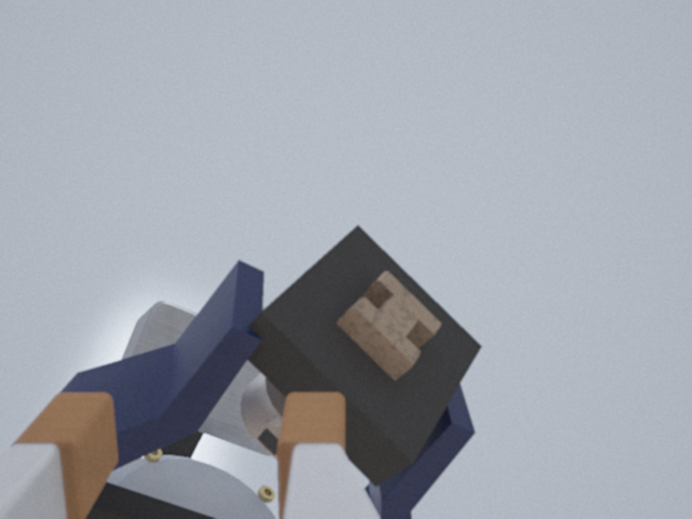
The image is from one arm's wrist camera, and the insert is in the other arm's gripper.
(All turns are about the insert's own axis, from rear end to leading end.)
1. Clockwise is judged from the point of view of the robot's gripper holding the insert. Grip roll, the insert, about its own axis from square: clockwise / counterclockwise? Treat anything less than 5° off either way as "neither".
Counterclockwise
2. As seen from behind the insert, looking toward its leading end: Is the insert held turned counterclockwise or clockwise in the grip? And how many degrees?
27° counterclockwise
